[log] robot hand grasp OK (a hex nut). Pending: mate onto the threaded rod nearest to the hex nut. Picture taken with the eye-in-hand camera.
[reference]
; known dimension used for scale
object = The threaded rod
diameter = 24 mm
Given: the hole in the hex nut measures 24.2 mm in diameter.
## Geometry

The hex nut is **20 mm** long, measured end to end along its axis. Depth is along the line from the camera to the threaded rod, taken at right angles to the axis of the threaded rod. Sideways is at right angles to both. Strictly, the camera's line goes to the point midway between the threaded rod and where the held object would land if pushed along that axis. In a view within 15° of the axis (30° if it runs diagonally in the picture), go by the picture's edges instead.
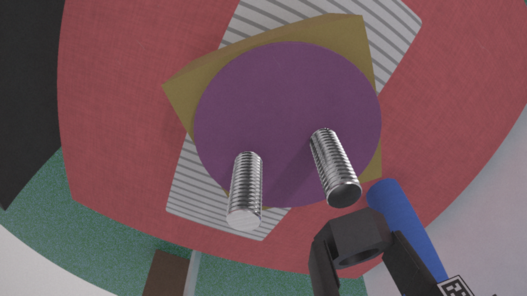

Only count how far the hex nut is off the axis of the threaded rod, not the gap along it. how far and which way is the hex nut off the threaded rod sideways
3.2 mm left
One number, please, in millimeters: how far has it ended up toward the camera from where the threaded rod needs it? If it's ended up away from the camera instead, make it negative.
-8.9 mm
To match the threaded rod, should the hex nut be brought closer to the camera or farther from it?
Closer
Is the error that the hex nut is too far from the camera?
Yes
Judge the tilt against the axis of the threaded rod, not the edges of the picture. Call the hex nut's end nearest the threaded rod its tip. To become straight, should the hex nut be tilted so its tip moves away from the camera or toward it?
It should be tilted so its tip moves away from the camera.
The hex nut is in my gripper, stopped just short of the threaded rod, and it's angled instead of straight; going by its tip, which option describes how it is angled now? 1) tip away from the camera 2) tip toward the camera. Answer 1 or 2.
2
